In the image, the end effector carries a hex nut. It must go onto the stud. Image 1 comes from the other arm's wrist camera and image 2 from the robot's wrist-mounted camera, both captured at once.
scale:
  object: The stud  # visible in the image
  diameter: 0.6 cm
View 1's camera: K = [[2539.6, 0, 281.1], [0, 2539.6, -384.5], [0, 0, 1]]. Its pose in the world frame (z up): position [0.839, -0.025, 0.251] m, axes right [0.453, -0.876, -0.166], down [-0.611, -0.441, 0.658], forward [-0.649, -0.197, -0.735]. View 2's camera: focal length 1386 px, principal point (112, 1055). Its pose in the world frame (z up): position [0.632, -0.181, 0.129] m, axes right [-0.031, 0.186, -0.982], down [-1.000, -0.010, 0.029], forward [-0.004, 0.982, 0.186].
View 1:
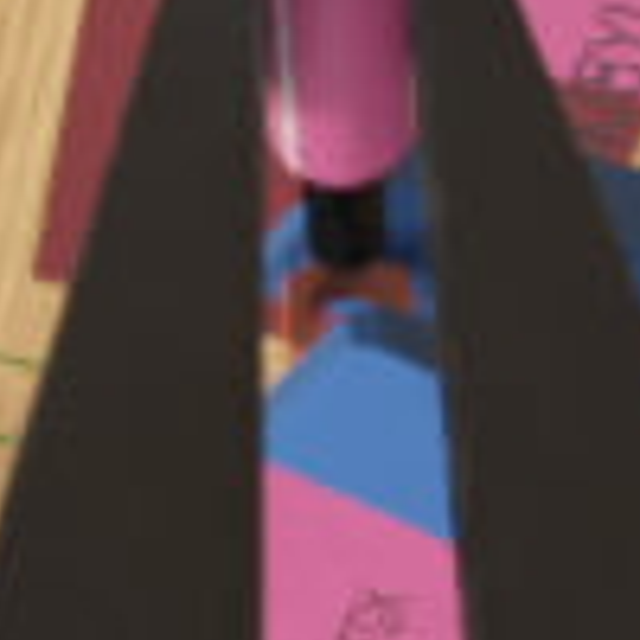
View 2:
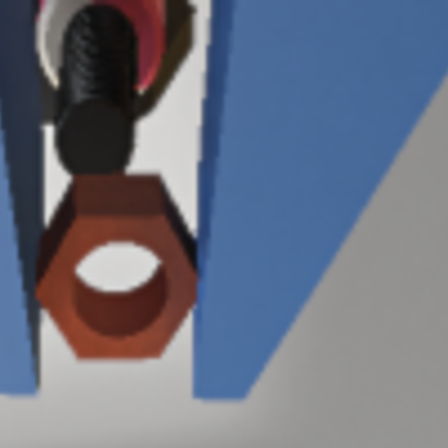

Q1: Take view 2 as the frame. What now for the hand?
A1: Swing the hex nut's tail end 4° left, pivoting on its leading end. Move the hex nut 1.9 mm left. Then push it straight on.

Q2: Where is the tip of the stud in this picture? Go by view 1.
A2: (346, 241)

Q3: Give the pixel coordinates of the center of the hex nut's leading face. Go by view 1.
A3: (348, 308)

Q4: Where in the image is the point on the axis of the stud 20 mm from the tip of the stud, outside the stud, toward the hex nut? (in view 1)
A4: (352, 385)

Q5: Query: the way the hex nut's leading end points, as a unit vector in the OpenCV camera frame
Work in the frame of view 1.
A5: [-0.04, -0.67, -0.74]

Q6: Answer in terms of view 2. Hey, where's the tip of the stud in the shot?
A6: (94, 144)

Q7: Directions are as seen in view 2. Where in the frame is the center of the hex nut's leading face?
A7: (115, 245)

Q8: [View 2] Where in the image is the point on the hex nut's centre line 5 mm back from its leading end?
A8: (119, 290)

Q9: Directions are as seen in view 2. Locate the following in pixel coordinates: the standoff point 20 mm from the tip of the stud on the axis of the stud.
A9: (83, 317)

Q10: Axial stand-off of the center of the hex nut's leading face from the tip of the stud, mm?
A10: 12.0 mm

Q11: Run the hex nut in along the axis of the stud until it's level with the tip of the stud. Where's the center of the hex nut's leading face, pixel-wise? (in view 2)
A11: (120, 146)

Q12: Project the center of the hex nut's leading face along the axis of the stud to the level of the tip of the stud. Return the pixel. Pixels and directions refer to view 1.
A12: (344, 218)
